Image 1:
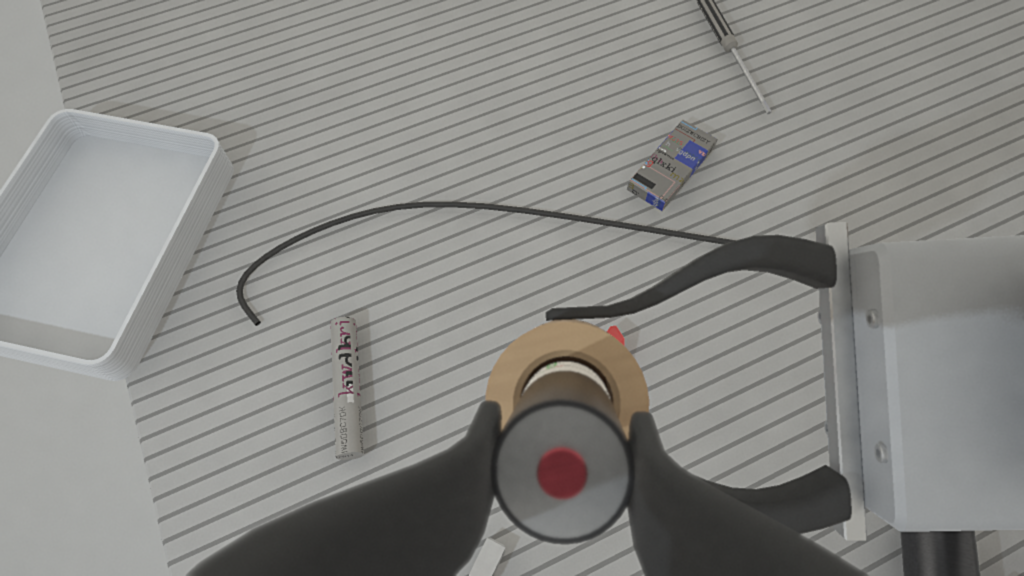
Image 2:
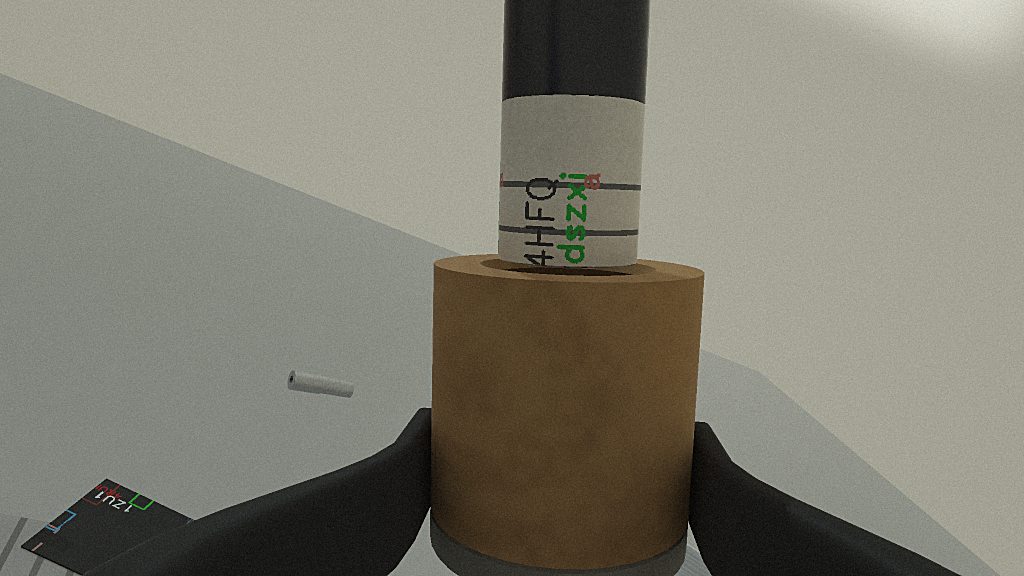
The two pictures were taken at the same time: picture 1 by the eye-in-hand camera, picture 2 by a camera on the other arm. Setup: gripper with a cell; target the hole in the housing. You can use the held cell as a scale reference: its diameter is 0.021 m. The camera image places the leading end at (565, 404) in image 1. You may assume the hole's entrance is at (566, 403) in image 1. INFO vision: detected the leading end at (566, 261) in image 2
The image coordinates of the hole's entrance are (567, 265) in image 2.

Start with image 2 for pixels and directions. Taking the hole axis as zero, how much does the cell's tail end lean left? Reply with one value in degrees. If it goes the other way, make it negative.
0
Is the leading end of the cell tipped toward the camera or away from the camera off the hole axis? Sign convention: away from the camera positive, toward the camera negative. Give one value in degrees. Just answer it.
0
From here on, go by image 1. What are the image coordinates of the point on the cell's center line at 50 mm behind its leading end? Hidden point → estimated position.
(563, 444)
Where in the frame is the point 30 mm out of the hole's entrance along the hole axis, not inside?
(565, 424)
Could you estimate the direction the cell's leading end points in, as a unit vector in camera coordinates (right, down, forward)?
[0.09, 0.03, 1.00]
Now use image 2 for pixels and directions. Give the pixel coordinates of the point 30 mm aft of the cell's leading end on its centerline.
(574, 57)
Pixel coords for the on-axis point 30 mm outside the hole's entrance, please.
(575, 60)
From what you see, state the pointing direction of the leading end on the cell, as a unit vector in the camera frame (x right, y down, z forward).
[-0.03, 0.99, 0.14]
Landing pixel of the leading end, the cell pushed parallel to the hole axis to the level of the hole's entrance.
(566, 265)
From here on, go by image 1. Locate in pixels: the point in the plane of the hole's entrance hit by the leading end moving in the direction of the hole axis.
(566, 404)
